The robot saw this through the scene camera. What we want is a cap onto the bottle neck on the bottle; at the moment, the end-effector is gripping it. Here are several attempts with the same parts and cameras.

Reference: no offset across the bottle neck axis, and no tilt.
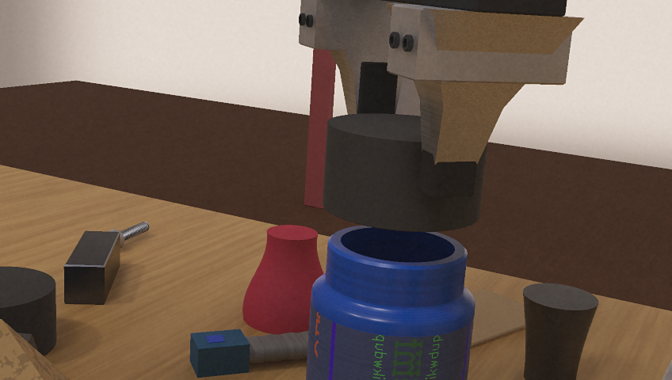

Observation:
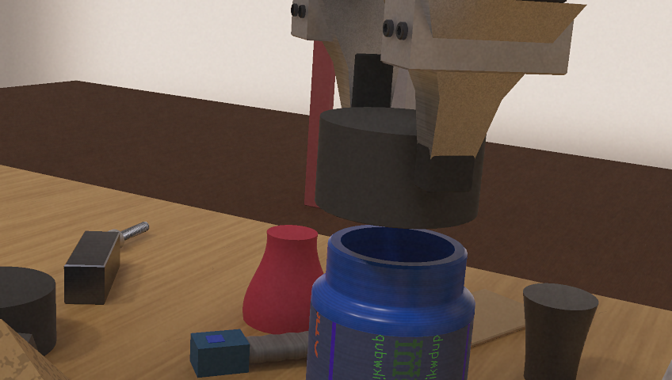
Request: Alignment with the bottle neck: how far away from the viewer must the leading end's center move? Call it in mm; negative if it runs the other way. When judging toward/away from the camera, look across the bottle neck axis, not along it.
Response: 8.6
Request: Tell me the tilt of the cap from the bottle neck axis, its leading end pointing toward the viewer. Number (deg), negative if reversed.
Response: 0
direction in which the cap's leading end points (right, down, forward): [-0.07, 0.97, 0.24]

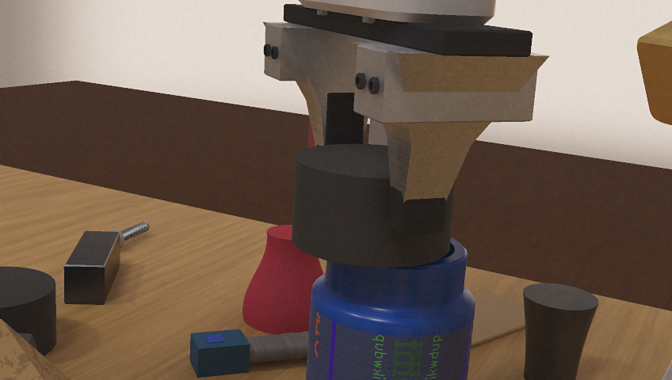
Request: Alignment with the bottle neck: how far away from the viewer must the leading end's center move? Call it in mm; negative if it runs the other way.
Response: 4.2
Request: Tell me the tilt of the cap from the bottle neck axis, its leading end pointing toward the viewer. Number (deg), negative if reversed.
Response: 0
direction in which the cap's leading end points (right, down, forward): [-0.05, 0.97, 0.24]

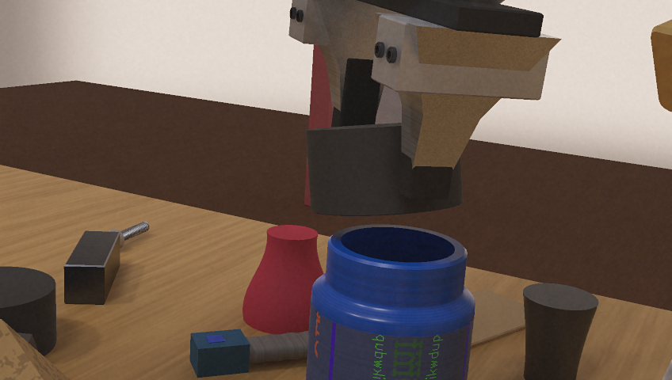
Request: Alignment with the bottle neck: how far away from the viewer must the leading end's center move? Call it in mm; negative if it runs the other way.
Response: -8.7
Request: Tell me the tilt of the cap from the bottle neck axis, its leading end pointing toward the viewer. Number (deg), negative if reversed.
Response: 8
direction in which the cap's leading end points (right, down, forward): [0.06, 0.99, 0.09]

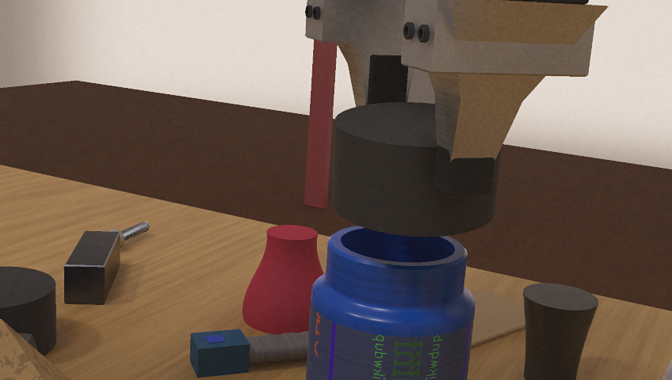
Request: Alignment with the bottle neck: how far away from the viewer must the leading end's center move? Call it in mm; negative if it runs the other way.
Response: 6.8
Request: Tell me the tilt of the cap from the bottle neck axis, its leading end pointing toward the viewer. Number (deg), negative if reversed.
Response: -6
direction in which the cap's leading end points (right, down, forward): [-0.03, 0.94, 0.34]

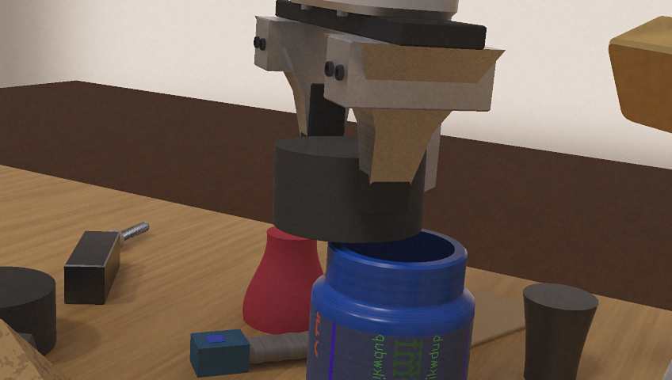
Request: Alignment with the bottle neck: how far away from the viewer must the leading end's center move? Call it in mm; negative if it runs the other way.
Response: -11.3
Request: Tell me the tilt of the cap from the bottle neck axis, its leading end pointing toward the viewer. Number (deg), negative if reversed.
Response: 3
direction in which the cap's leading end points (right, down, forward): [-0.04, 0.98, 0.19]

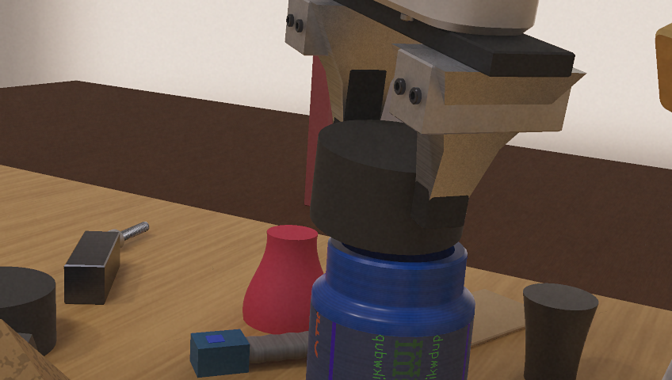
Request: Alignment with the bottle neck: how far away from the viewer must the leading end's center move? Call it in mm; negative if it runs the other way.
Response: -4.6
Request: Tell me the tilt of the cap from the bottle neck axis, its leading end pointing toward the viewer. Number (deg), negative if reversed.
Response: -7
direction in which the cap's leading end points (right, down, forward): [-0.12, 0.92, 0.36]

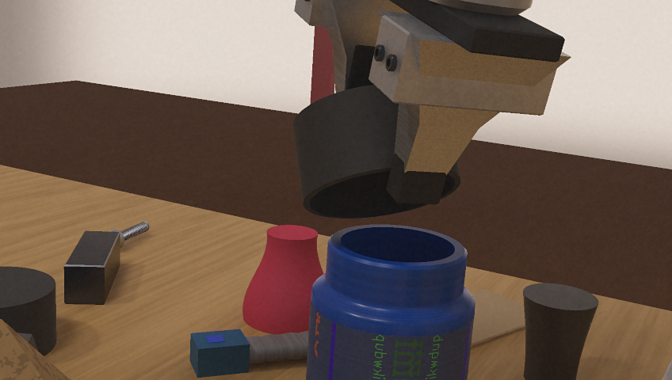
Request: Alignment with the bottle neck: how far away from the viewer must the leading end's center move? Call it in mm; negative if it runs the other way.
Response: 3.2
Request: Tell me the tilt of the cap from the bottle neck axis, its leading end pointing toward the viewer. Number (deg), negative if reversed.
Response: 31
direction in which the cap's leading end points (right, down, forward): [0.14, 0.94, -0.30]
